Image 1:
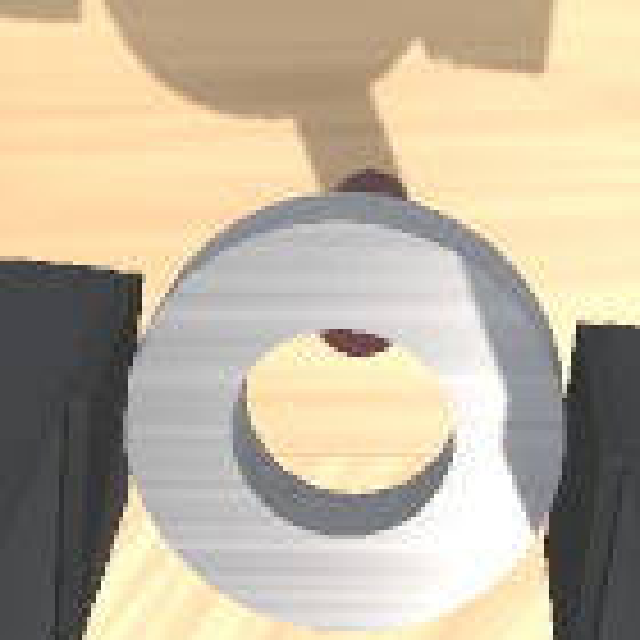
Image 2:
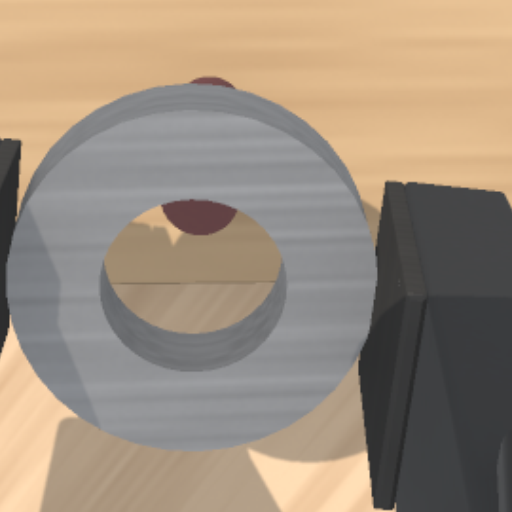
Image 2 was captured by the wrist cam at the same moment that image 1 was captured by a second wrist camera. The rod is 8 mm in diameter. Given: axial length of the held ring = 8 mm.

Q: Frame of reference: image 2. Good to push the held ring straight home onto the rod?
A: Not yet. Swing the held ring's tail end 3° to the left, pivoting on its leading end. Then push it straight on.
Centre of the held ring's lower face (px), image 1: [351, 394]
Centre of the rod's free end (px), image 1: [359, 312]
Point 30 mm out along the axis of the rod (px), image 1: [344, 451]
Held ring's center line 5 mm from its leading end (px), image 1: [346, 419]
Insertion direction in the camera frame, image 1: [-0.03, -0.36, 0.93]
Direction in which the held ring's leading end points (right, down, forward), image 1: [0.02, -0.36, 0.93]
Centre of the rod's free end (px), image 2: [199, 198]
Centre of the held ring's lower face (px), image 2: [193, 252]
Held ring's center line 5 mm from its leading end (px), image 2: [193, 273]
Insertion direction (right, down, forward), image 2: [-0.03, -0.36, 0.93]
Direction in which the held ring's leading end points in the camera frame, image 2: [-0.07, -0.37, 0.93]
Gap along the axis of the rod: 16.9 mm
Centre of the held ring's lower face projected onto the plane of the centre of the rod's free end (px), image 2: [199, 191]
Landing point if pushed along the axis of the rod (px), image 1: [359, 322]

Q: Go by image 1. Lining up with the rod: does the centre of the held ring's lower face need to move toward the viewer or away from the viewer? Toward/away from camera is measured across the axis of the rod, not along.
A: Toward

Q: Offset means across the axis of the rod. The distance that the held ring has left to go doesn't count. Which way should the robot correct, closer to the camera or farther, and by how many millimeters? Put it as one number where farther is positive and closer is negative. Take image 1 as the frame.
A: -0.8 mm
